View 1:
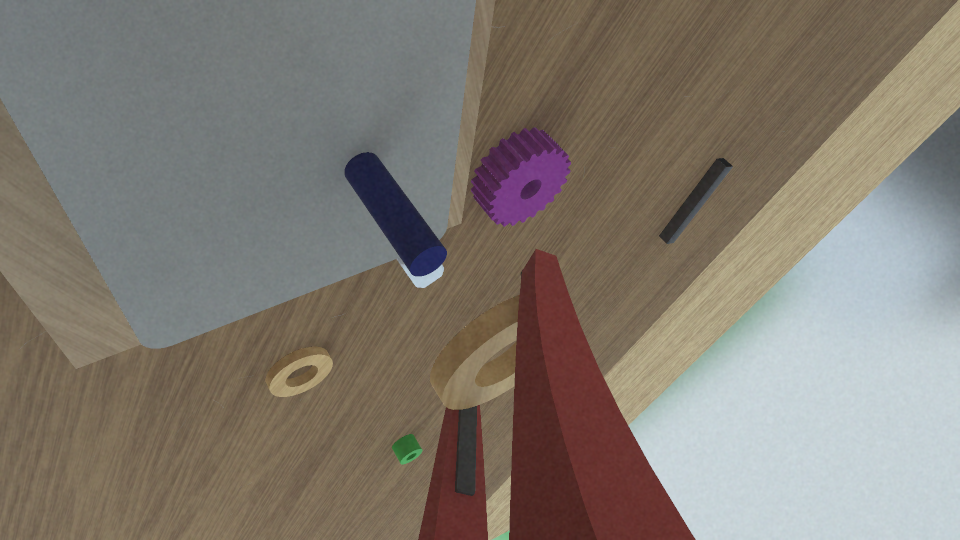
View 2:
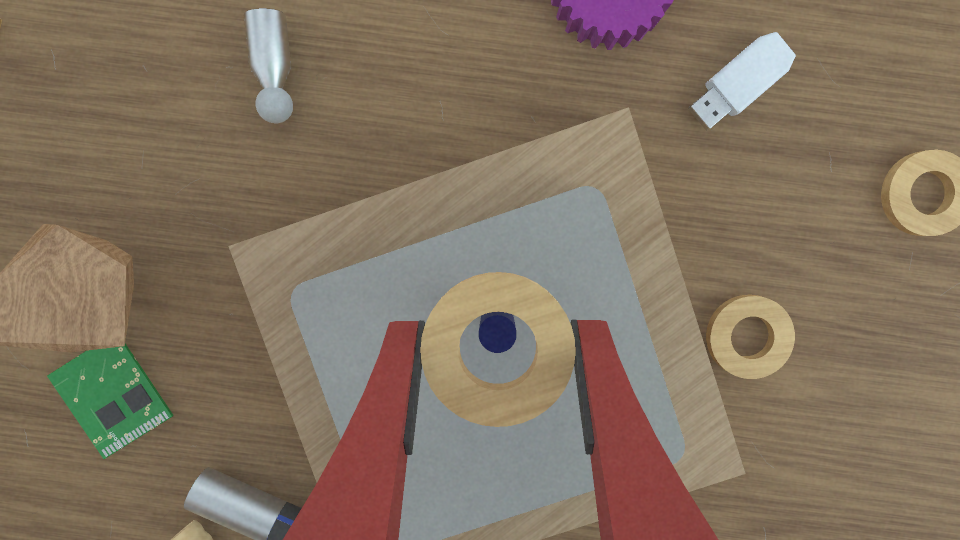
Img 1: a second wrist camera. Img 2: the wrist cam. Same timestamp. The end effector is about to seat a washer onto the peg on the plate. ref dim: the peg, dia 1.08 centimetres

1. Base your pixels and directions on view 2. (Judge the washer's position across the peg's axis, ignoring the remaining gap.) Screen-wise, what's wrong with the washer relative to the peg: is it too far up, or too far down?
It's too far up on the screen.
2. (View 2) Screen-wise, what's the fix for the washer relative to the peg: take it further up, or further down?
Take it further down on the screen.
